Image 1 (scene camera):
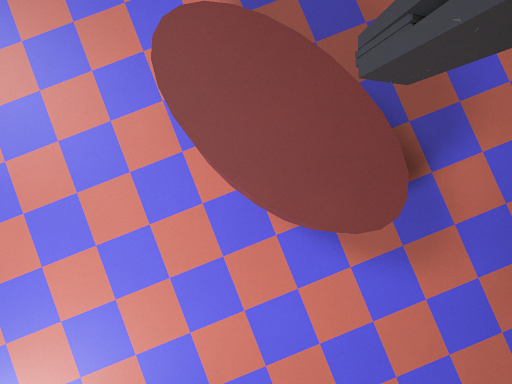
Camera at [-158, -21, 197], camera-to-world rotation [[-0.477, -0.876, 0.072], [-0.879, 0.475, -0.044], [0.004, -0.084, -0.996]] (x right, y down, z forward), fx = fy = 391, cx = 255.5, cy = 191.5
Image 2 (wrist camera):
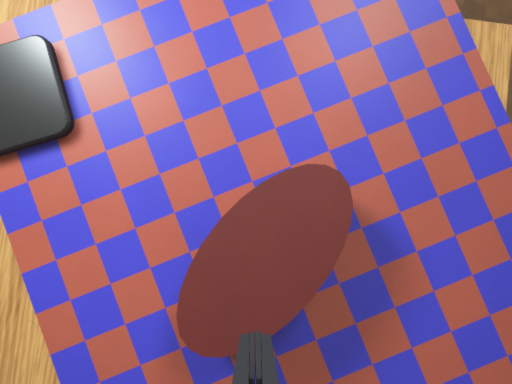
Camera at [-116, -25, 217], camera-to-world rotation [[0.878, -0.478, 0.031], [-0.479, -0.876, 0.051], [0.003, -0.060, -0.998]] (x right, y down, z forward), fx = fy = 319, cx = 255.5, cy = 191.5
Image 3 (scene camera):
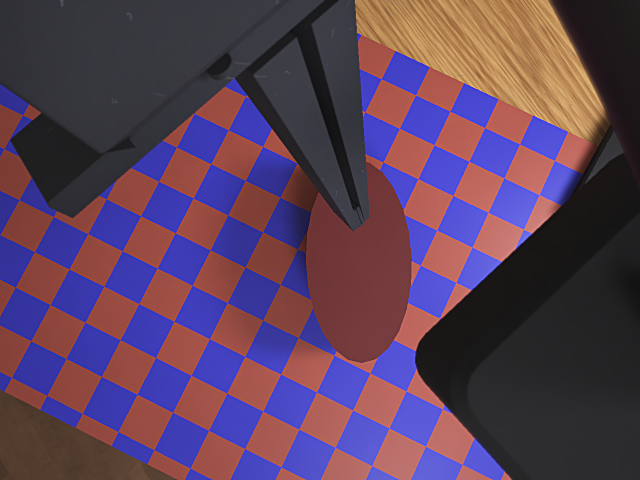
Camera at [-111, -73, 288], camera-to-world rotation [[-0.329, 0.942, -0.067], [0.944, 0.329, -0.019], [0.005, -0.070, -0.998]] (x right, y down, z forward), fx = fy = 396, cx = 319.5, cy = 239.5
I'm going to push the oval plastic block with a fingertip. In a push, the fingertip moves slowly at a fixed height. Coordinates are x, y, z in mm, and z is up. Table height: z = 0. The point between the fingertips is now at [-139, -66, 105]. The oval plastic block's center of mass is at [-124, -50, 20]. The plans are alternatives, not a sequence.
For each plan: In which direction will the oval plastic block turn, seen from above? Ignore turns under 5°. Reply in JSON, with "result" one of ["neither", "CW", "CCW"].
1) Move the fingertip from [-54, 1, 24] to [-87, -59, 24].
{"result": "CW"}
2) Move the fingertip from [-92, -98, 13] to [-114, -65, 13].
{"result": "neither"}
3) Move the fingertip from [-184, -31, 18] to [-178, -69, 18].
{"result": "CCW"}
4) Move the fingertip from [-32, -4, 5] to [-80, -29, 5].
{"result": "neither"}
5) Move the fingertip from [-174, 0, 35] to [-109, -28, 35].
{"result": "CW"}
